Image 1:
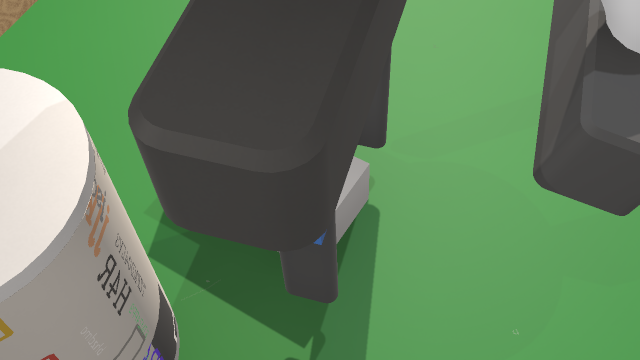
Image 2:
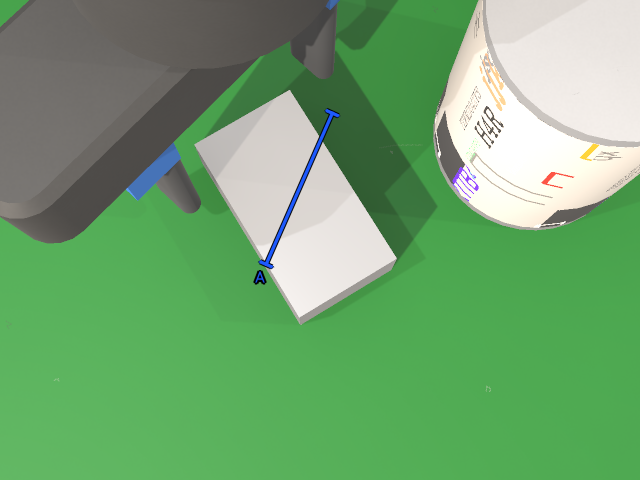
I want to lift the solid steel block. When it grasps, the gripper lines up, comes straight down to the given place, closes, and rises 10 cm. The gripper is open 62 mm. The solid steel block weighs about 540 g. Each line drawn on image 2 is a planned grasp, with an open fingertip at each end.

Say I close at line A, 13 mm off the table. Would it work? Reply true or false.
false
